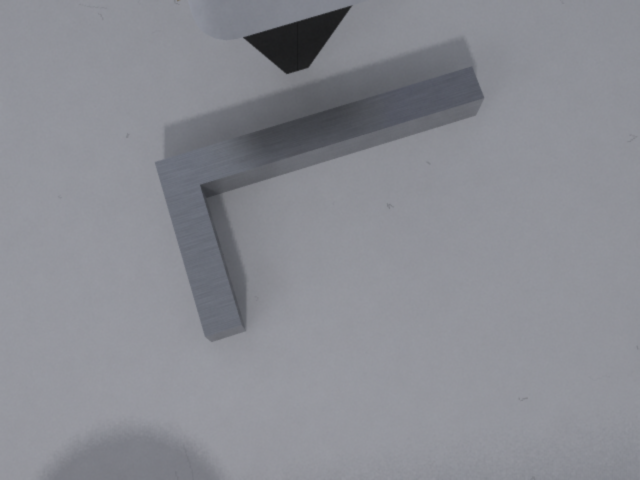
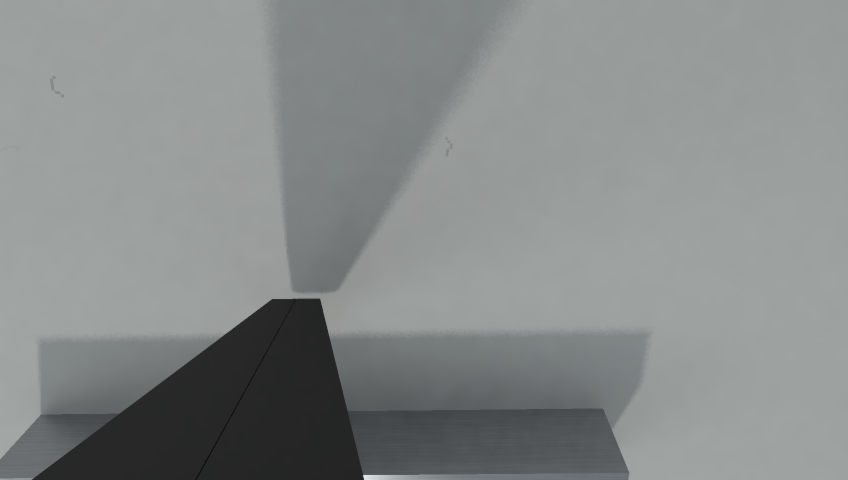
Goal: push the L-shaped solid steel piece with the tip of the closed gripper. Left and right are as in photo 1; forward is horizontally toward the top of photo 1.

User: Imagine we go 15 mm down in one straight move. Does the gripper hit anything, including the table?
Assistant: Yes
